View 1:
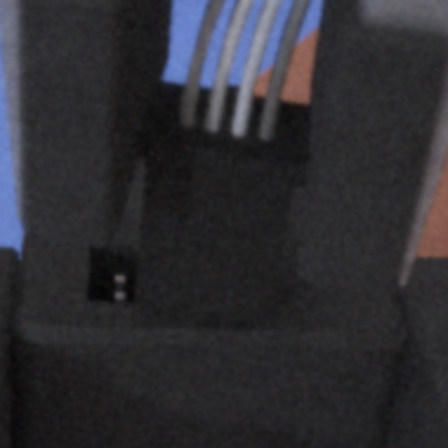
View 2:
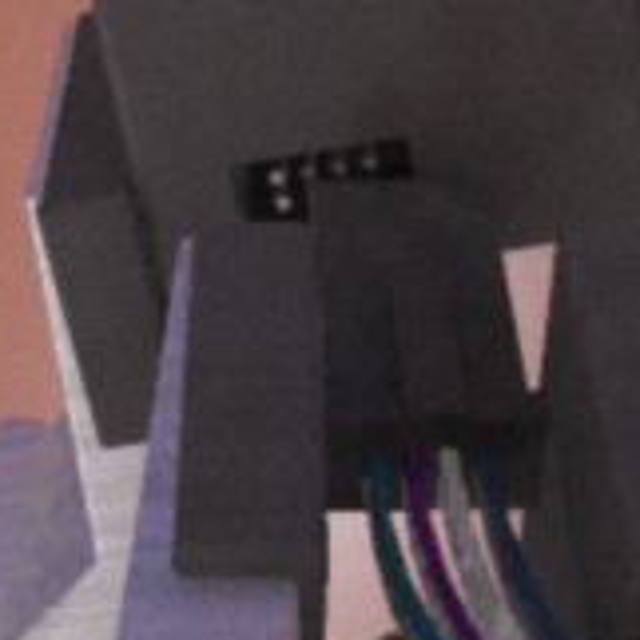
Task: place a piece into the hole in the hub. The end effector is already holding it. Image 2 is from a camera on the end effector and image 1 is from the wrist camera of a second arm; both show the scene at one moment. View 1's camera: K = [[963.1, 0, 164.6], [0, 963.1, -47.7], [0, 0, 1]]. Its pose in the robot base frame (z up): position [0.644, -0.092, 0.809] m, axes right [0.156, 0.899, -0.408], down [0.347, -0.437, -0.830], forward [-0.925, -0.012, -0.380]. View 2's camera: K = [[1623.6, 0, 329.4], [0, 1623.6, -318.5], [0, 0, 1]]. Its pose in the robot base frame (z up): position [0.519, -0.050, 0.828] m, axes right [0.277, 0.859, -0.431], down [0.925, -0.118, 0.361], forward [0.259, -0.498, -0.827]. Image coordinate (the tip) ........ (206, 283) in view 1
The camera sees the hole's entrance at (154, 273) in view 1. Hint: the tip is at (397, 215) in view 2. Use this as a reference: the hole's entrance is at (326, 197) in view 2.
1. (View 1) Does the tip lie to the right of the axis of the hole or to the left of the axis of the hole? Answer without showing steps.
Right
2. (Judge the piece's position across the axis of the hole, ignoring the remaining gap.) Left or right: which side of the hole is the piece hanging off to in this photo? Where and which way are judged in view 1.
right
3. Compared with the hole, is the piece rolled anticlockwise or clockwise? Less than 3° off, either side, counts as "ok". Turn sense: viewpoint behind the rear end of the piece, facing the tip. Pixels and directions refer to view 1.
Clockwise
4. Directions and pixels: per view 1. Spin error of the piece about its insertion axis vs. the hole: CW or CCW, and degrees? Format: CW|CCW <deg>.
CW 11.8
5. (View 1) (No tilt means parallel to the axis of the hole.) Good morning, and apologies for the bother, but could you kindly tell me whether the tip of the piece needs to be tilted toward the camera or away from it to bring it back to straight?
Toward
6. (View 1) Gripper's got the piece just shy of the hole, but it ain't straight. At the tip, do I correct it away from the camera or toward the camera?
Toward
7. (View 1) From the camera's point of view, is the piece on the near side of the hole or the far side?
The near side.
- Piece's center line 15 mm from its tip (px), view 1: (223, 152)
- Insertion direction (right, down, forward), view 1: [-0.07, 0.92, 0.40]
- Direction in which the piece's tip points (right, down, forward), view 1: [-0.07, 0.85, 0.52]
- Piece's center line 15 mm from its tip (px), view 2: (422, 417)
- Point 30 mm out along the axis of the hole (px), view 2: (348, 601)
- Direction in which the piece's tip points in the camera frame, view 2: [-0.05, -0.45, 0.89]
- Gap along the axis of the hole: 0.0006 m
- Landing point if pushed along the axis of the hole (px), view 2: (397, 209)
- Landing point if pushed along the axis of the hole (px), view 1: (205, 289)
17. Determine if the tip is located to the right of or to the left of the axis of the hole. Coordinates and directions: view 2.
Right
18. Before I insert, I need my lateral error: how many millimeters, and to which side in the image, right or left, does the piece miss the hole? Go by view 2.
4.4 mm, right
